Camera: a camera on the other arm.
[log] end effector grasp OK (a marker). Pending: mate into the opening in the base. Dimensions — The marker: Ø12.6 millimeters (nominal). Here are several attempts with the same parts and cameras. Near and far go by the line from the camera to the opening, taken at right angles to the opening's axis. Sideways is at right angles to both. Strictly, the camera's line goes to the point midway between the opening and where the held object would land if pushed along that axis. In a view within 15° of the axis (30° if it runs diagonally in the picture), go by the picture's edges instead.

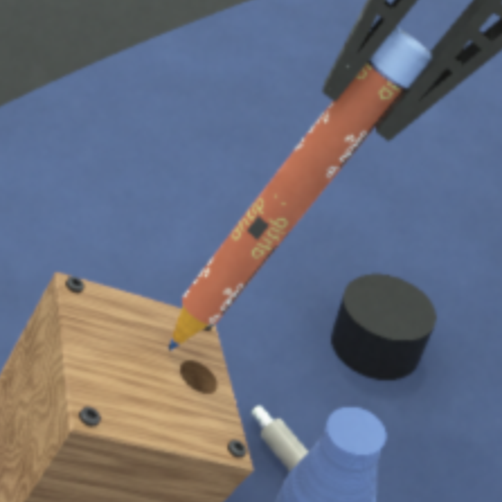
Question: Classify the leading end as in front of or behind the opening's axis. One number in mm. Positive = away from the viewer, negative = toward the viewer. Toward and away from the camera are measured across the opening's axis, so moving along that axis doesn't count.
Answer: 1
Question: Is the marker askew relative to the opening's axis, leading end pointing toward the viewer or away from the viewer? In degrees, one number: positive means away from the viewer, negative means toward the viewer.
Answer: -4
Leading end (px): x=169, y=349
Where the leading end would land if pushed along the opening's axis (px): x=167, y=352

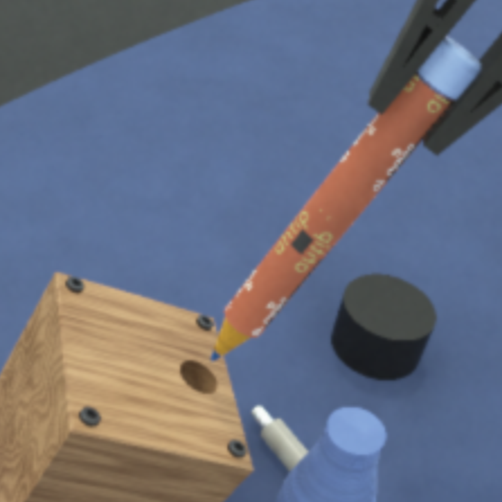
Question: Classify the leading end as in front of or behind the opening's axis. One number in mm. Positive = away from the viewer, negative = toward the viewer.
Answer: 0
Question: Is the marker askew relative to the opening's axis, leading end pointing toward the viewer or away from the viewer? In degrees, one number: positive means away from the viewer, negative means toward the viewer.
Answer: 0
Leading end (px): x=212, y=360
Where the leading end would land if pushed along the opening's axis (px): x=198, y=376

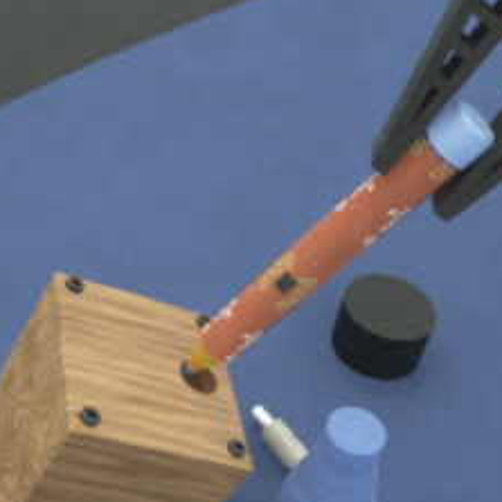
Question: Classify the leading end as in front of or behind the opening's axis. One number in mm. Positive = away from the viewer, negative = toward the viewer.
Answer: -4
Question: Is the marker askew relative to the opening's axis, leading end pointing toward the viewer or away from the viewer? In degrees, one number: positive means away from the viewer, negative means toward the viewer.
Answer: 4
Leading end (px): x=183, y=374
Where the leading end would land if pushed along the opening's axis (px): x=183, y=374

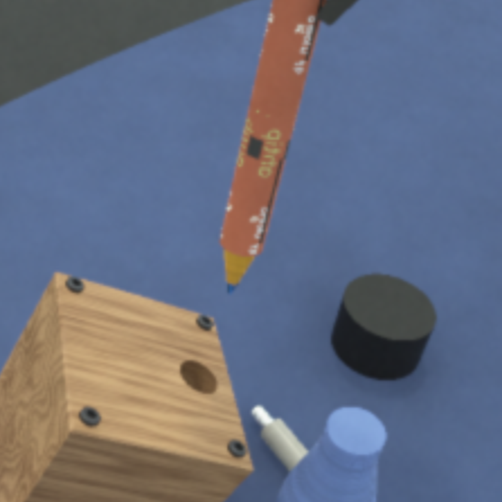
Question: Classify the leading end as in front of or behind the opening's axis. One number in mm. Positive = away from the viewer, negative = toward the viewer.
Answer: 13
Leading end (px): x=229, y=292
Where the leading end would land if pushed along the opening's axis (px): x=192, y=341
